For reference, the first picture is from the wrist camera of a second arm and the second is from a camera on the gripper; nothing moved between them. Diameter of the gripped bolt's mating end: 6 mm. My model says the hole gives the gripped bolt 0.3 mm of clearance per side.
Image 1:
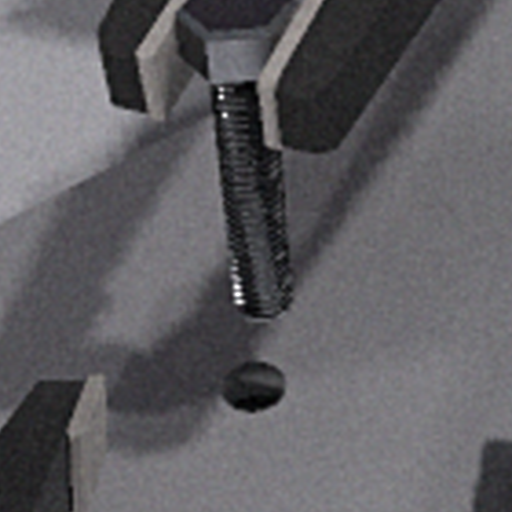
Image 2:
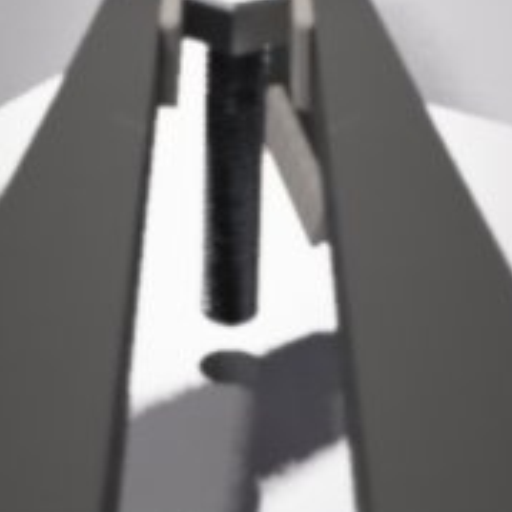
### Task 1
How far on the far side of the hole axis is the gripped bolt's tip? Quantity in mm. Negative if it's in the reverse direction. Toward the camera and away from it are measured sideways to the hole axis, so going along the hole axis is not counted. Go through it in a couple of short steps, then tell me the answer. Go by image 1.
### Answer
Image 1: lower end at [263, 303], hole at [253, 386]
Image 2: lower end at [229, 311], hole at [230, 365]
Let g be the gap along the axis, d the offset away from image 1's camera, and s the offset to the right in image 1
s ≈ 2.0 mm
In image 1 it looks 8.0 mm out along the axis: 0.65 g + 0.76 d - 0.01 s = 8.0
In image 2 it looks 5.0 mm out along the axis: 0.84 g - 0.47 d - 0.26 s = 5.0
Solving: g = 8.4 mm, d = 3.3 mm
Answer: 3.3
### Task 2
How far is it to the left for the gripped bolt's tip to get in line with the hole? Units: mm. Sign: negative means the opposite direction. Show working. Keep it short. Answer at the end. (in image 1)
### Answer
Lower end at [263, 303], hole at [253, 386]
Gap along the axis ≈ 8.5 mm
Pushed straight in, it lands at [270, 359]
Its miss has a component of 19.8 px to the right
Scale that way ≈ 9.86 px/mm
Offset = 19.8 / 9.86 = 2.0 mm
Answer: 2.0
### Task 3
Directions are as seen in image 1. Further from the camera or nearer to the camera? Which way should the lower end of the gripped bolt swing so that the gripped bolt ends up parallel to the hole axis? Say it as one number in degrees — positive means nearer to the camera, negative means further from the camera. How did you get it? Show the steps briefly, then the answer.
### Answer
If it were straight, the gripped bolt would be seen about 43° from end-on
It's seen about 47° from end-on
Its rear end leans 47 - 43 = 4° further from the camera, so its lower end points nearer to the camera
Answer: -4
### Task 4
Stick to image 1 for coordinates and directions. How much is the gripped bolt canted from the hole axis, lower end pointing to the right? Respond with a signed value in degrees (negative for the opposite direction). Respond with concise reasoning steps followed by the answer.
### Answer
Lower end at [263, 303]
30 mm back along its center line: [240, 51]
If it were straight, that would be at [233, 67]
The difference has a component of 8.8 px to the right
At about 11.61 px/mm, that's 8.8 / 11.61 = 0.8 mm
Its rear end leans asin(0.8 / 30) = 2° that way, so its lower end points to the left
Answer: -2
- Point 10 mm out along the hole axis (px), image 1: [244, 320]
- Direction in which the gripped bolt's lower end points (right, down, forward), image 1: [0.07, 0.70, 0.71]
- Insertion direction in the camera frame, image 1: [0.09, 0.65, 0.76]
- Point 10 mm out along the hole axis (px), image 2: [231, 276]
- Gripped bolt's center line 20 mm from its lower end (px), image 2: [234, 127]
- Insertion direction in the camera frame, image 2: [0.00, 0.94, 0.35]
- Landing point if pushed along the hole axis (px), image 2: [229, 388]
